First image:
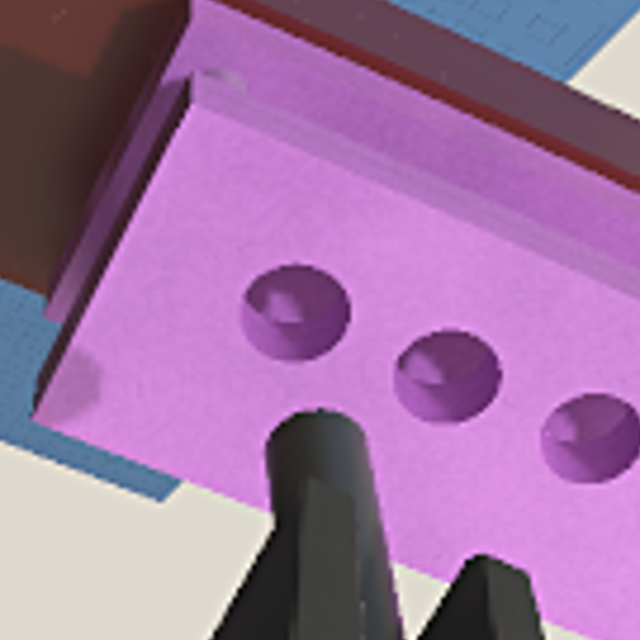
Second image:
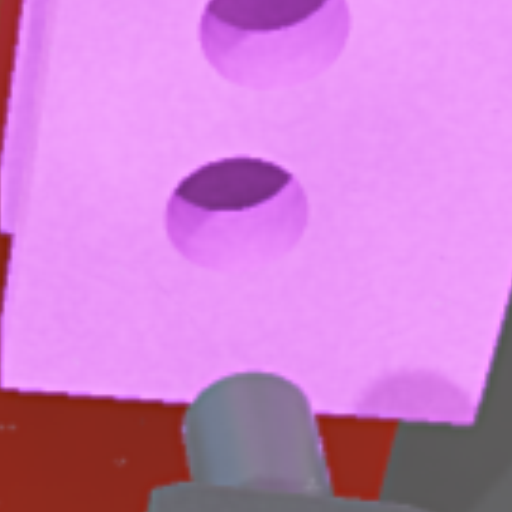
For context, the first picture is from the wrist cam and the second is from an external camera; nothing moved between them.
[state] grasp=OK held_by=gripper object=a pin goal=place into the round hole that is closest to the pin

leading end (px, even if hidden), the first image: (315, 446)
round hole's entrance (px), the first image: (295, 313)
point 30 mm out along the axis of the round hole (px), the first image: (310, 501)
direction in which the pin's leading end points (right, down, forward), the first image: [-0.09, -0.63, 0.77]
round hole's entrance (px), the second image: (236, 215)
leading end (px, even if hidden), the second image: (246, 418)
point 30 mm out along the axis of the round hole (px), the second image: (266, 493)
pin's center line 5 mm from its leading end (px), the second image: (256, 463)
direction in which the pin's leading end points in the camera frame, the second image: [0.04, -0.61, 0.79]
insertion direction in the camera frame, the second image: [0.09, -0.66, 0.74]
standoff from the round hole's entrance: 23.1 mm
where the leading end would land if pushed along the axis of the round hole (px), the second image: (225, 210)
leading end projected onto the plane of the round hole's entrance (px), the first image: (302, 307)

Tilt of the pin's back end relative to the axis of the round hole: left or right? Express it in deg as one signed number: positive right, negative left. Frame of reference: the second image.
3.3

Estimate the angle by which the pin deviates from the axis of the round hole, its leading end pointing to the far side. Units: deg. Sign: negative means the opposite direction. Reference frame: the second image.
3.5

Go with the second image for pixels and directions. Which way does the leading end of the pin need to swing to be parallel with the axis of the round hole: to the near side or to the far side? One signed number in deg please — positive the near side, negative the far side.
3.5

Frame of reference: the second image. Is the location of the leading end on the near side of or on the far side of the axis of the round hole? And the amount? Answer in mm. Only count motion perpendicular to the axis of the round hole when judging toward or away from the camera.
near side, 0.5 mm

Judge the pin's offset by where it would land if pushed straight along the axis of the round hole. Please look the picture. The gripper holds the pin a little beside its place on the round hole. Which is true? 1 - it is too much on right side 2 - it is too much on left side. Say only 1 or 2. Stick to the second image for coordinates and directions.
2
